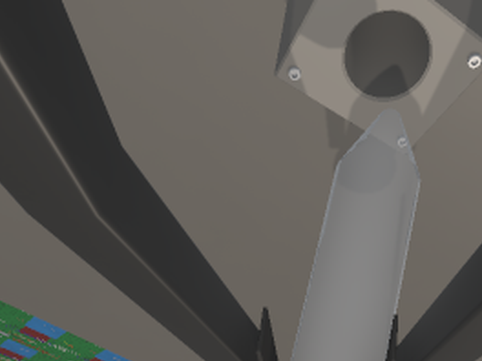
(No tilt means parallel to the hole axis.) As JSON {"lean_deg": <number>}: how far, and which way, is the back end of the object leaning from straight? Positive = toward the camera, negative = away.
{"lean_deg": -6}

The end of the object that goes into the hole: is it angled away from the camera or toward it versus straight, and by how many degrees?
Toward the camera, 6°

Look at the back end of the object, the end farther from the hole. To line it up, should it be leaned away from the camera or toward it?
Toward it

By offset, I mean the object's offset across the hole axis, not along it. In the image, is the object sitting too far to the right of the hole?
Yes

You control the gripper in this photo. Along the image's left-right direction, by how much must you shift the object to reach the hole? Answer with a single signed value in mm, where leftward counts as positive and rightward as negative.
+2.6 mm

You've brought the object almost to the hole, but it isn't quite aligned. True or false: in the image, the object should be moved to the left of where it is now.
True

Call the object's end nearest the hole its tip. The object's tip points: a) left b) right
b

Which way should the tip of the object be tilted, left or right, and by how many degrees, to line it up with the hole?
Left, 7 degrees
